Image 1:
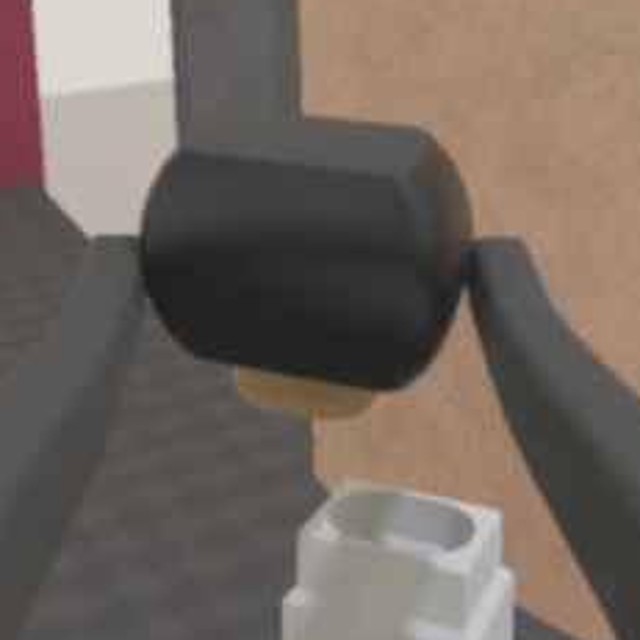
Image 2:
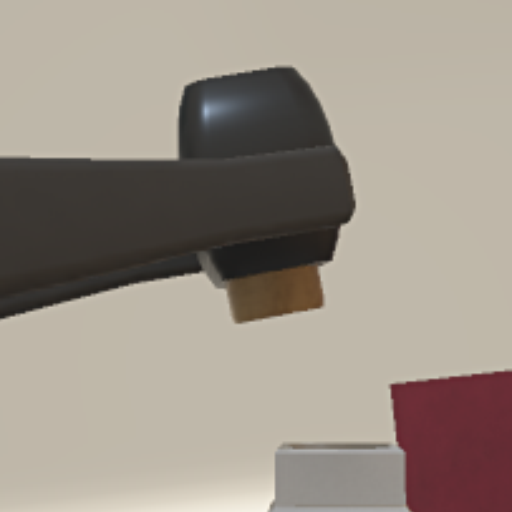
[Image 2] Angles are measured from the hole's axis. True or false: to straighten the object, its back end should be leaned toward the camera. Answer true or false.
false

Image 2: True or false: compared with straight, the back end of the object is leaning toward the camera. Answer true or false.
true

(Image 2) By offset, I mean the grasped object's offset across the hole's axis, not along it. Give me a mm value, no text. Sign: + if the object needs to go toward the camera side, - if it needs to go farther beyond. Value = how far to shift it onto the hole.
10.4

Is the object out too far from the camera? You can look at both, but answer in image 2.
Yes

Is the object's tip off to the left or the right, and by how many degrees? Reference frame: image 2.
The right, 11°

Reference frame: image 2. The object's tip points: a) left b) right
b

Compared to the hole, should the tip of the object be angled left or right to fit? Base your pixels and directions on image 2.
Left.

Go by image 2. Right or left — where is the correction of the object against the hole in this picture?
Right

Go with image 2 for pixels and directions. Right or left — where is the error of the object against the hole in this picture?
Left

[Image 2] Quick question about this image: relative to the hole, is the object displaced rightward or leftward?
It's displaced leftward.
